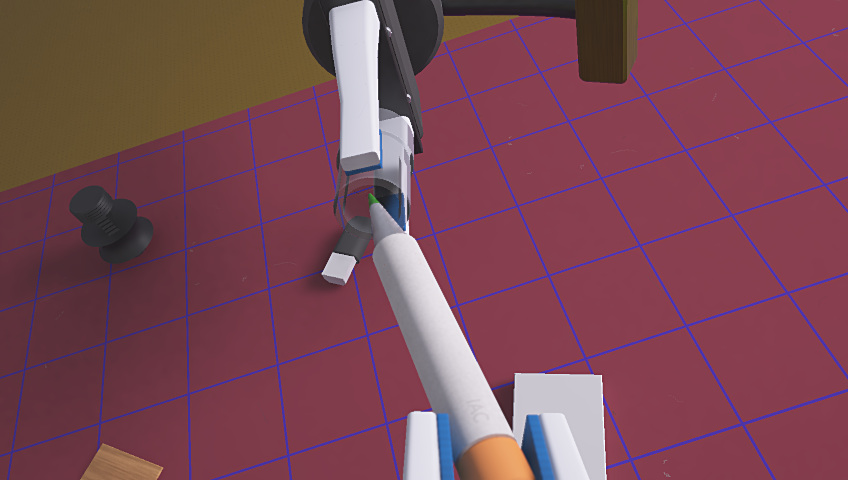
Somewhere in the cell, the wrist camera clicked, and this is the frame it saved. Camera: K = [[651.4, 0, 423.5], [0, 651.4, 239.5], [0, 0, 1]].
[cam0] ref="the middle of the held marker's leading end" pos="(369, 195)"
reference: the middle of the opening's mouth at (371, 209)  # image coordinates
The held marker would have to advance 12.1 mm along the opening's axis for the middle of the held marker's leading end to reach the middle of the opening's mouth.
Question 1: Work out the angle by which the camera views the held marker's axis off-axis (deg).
34
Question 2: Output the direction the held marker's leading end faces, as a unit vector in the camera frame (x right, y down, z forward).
[-0.30, -0.57, 0.77]
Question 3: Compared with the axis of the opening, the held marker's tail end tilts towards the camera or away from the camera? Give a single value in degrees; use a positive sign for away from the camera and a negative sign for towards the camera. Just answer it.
-2
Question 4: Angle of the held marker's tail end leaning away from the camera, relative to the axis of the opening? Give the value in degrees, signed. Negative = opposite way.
-2
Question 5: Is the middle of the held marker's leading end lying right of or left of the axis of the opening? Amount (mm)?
1 mm left
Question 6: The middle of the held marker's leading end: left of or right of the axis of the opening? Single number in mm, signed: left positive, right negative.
1
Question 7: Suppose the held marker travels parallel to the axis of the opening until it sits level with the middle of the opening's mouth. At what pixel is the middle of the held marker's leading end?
(371, 175)
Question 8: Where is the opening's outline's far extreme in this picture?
(370, 233)
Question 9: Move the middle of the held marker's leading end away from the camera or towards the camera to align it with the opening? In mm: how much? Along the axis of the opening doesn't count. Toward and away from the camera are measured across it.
14 mm away
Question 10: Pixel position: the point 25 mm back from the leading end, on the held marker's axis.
(390, 240)
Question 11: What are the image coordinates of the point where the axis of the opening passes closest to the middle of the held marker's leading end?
(370, 230)
